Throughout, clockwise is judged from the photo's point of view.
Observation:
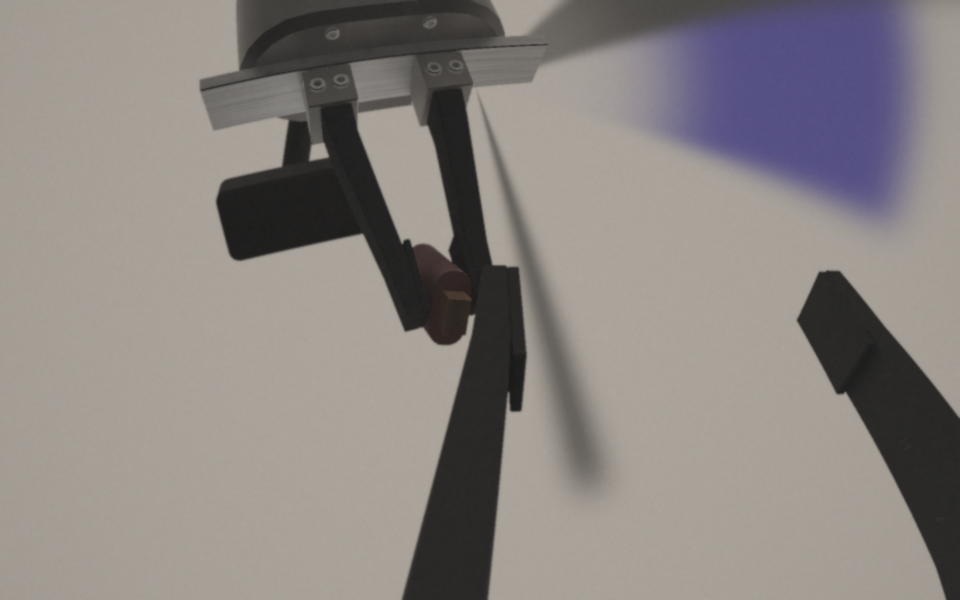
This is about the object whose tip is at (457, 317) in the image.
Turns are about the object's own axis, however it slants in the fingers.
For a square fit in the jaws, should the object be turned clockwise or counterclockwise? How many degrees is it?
Counterclockwise, 16°
